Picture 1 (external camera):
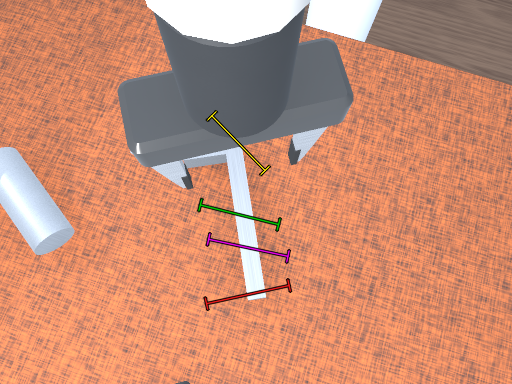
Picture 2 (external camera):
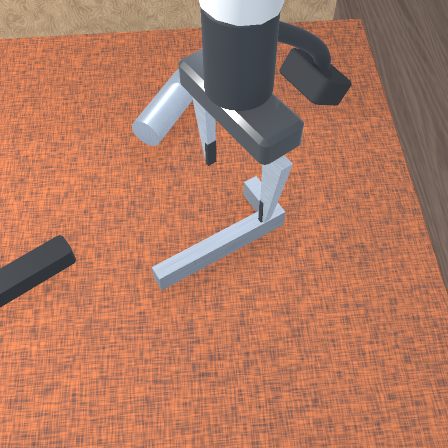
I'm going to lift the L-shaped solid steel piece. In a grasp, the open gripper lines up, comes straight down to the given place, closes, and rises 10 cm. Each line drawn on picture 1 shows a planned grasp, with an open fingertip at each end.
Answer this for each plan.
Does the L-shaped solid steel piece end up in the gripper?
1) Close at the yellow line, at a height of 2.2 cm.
No
